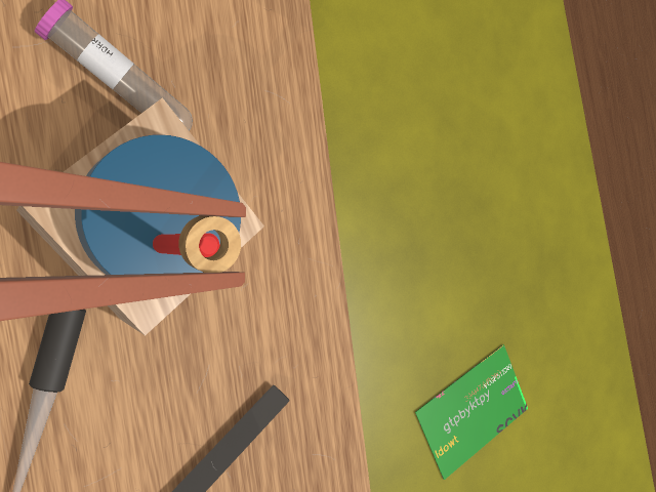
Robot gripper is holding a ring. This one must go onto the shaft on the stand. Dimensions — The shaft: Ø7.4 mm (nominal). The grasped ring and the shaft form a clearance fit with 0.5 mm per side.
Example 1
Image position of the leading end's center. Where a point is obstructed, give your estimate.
(206, 242)
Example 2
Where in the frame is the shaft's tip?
(208, 245)
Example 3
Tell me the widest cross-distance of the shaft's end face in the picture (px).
18
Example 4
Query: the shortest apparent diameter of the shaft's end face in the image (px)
17
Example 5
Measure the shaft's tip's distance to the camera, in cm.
18.7 cm
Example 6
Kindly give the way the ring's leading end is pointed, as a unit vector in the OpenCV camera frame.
[-0.50, -0.11, 0.86]
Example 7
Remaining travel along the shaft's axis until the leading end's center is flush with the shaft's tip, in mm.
11.3 mm
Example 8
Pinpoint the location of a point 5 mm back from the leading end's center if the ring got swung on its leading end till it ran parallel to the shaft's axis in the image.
(211, 242)
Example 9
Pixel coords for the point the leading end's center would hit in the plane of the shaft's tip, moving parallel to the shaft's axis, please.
(194, 242)
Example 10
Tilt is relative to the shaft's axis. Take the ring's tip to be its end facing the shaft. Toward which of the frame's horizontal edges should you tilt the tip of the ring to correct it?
Toward the bottom edge
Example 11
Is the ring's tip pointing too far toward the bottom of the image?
No
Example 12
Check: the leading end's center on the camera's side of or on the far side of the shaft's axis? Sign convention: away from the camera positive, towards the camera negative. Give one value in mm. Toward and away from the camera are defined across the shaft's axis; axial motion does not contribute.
-4.4
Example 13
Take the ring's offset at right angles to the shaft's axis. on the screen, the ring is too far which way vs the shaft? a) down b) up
b
